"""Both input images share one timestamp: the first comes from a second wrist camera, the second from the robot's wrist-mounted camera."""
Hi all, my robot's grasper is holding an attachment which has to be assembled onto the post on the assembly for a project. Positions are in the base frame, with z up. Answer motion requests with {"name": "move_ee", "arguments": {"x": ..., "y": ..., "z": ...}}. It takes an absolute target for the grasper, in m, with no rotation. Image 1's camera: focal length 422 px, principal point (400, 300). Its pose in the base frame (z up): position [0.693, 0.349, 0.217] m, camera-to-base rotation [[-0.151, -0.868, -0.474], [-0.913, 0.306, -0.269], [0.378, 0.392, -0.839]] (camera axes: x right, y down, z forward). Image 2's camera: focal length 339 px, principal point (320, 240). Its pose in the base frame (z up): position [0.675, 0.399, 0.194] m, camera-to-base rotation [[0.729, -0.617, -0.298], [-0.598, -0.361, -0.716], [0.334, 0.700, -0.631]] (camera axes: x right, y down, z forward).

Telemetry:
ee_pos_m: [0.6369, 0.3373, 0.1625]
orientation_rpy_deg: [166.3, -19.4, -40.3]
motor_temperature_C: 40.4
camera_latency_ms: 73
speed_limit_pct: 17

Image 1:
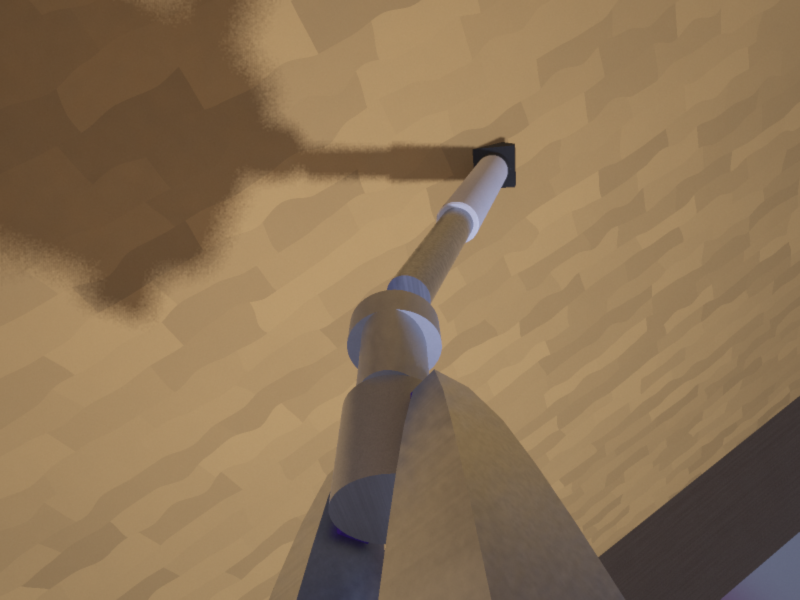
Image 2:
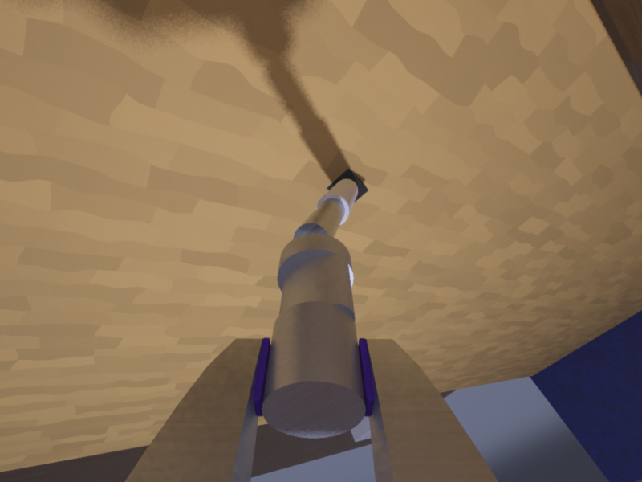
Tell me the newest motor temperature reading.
40.4 C
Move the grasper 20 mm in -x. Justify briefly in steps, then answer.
Now at [0.6369, 0.3373, 0.1625]
Move by [-0.0200, 0.0000, 0.0000]
x: 0.6369 - 0.0200 = 0.6169
y: 0.3373 + 0.0000 = 0.3373
z: 0.1625 + 0.0000 = 0.1625
Answer: {"name": "move_ee", "arguments": {"x": 0.6169, "y": 0.3373, "z": 0.1625}}
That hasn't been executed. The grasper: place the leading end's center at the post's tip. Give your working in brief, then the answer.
Now at [0.6369, 0.3373, 0.1625]
Move by [-0.0032, -0.0108, -0.0176]
x: 0.6369 - 0.0032 = 0.6337
y: 0.3373 - 0.0108 = 0.3265
z: 0.1625 - 0.0176 = 0.1449
Answer: {"name": "move_ee", "arguments": {"x": 0.6337, "y": 0.3265, "z": 0.1449}}
